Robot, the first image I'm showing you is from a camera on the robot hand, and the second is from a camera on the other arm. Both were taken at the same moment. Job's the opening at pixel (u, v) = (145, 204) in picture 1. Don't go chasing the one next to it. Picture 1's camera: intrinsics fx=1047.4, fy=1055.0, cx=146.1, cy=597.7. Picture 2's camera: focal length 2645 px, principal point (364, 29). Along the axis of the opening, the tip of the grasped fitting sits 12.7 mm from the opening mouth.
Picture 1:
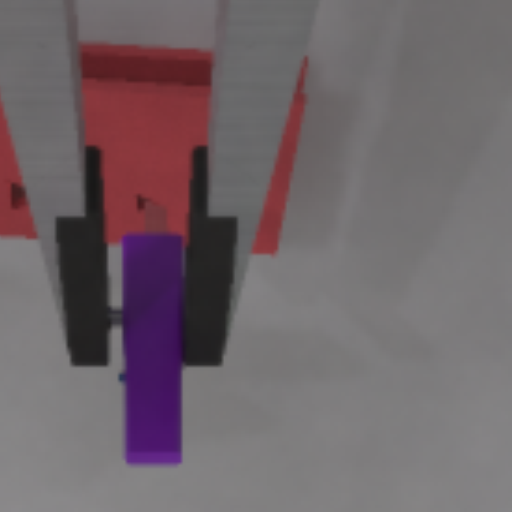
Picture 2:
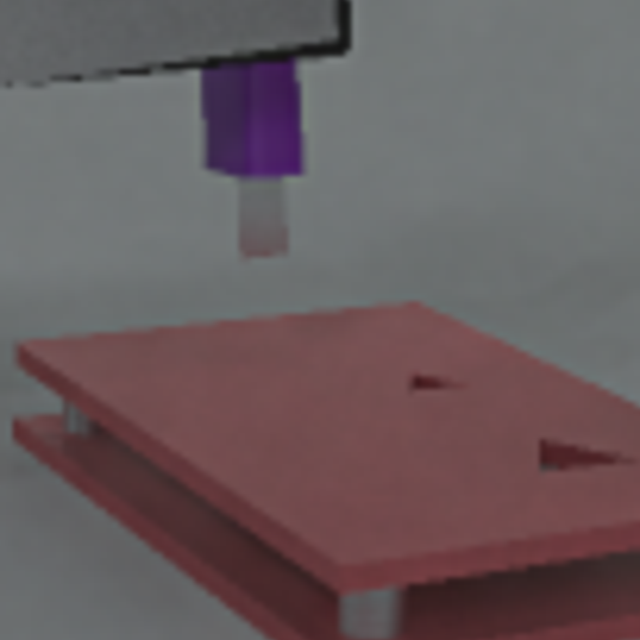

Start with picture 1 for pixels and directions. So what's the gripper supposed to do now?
Tilt the grasped fitting's rear end 4.6 degrees to the left and 2.4 degrees further from the camera, pivoting on its tip. Move the grasped fitting 1.4 mm to the left and 16.5 mm further from the camera. Then guide it straight in.
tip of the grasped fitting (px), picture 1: (152, 208)
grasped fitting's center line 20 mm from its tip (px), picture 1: (152, 306)
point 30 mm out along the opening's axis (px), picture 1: (132, 341)
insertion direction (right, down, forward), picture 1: [0.08, -0.96, 0.27]
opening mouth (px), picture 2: (429, 382)
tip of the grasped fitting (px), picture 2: (258, 254)
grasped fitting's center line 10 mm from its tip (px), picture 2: (252, 142)
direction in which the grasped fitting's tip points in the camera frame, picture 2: [0.04, 1.00, 0.08]
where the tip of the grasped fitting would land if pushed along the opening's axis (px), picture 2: (254, 394)
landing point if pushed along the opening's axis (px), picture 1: (158, 148)
